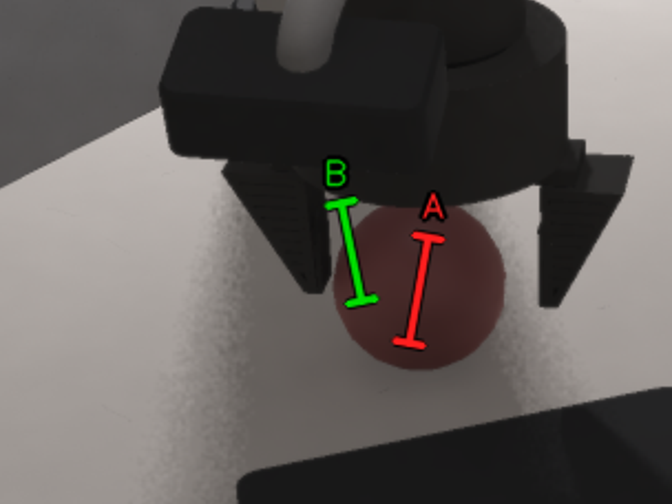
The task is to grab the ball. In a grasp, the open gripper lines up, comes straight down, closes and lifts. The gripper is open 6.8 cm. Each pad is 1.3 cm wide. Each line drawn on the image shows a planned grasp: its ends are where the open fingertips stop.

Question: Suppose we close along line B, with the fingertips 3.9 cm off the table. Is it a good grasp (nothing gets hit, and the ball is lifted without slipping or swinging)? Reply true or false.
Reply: false
